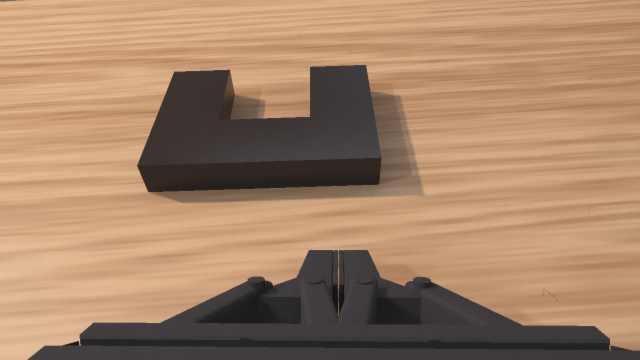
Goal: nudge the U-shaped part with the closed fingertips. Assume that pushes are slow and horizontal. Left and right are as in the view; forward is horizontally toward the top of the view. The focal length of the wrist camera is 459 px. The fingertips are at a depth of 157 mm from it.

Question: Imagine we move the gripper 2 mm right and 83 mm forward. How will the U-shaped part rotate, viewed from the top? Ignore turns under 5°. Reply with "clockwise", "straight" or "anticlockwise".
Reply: anticlockwise
